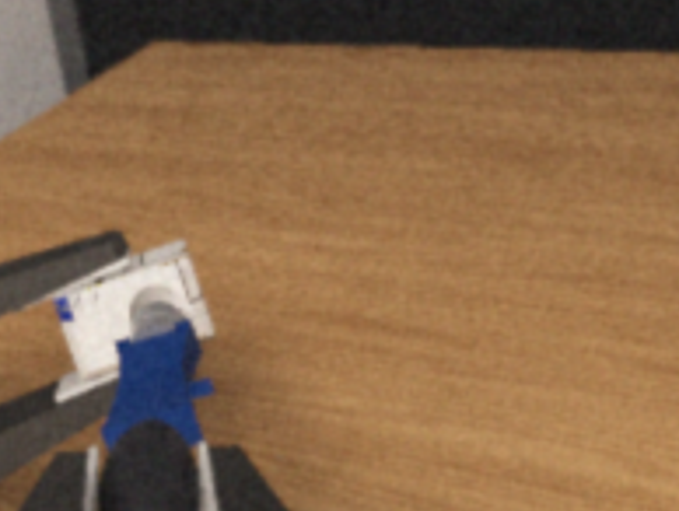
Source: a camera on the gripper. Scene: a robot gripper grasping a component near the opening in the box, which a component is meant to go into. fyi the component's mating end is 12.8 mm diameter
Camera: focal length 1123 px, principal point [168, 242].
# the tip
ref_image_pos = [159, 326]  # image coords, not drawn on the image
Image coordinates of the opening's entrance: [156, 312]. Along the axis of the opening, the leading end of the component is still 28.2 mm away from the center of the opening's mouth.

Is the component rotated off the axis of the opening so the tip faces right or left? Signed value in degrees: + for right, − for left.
3

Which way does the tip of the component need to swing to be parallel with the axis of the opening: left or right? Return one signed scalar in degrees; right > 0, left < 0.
-3

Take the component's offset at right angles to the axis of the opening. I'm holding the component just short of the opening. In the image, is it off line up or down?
up

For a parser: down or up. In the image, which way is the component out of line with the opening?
up

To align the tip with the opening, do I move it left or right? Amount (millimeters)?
0 mm

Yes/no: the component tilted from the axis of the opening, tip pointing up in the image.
Yes

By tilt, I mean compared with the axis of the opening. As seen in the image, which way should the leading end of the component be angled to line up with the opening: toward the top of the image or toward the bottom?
bottom

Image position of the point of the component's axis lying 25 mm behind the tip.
[156, 379]

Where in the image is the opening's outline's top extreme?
[156, 284]

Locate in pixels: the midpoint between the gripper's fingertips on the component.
[149, 488]

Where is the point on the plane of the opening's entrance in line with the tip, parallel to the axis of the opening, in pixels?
[156, 294]
